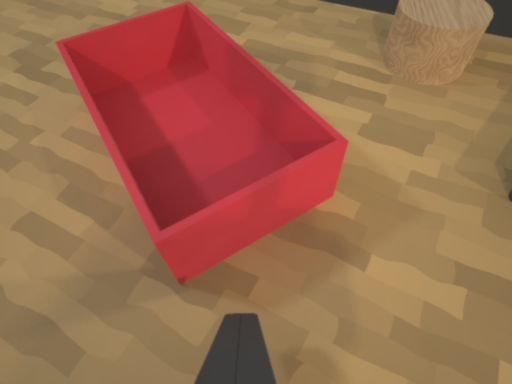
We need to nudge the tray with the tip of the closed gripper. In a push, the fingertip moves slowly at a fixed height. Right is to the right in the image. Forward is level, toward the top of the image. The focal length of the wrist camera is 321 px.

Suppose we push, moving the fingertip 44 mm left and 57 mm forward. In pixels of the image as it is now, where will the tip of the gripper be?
(159, 204)

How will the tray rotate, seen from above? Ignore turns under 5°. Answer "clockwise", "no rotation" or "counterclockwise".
clockwise

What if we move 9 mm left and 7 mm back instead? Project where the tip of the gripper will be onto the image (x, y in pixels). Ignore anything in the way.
(218, 337)
